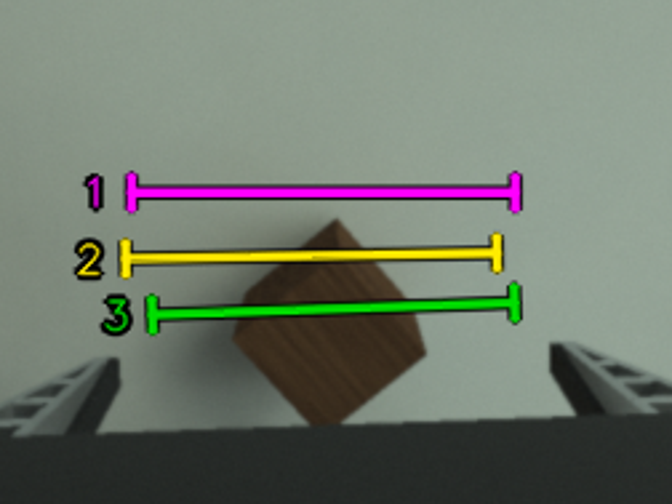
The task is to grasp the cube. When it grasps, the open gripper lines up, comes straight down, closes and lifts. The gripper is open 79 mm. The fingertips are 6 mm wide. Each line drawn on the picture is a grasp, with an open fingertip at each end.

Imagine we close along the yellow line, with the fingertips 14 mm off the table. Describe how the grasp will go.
It slips out as the fingers close.
